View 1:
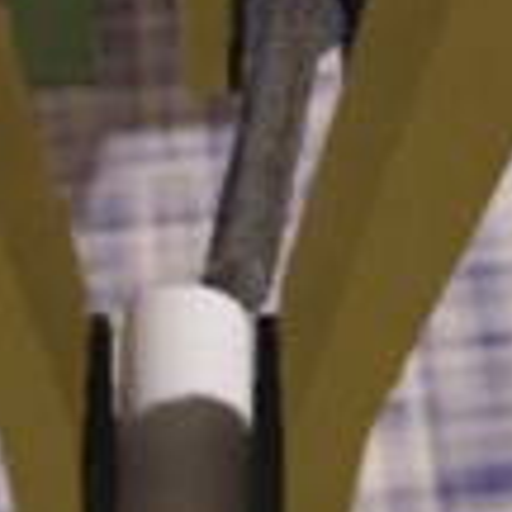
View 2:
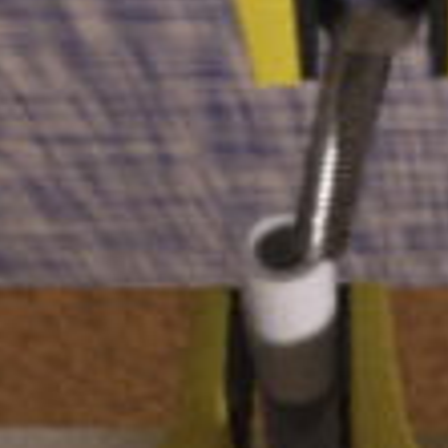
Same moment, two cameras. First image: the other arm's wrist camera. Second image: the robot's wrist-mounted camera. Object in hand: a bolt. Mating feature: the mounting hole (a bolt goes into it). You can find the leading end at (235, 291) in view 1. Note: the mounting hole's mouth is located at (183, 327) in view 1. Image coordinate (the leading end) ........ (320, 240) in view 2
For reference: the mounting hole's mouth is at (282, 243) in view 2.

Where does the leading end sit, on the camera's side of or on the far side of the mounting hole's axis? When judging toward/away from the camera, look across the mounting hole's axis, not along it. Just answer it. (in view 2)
camera's side
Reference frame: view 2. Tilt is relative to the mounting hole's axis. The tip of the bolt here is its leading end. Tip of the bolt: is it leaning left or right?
Left.
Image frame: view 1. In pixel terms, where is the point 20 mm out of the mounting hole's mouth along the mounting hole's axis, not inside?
(183, 194)
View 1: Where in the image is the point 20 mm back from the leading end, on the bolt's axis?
(262, 163)
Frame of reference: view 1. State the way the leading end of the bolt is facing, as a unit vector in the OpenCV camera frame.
[-0.17, 0.80, -0.57]
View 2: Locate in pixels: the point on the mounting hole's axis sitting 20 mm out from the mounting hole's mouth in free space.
(271, 155)
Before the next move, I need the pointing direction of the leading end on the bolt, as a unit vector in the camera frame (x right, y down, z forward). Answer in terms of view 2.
[-0.15, 0.68, 0.72]
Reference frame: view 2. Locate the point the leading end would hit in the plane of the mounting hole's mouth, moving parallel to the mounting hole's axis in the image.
(321, 254)
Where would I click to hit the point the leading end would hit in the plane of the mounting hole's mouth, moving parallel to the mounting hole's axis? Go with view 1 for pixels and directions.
(235, 314)
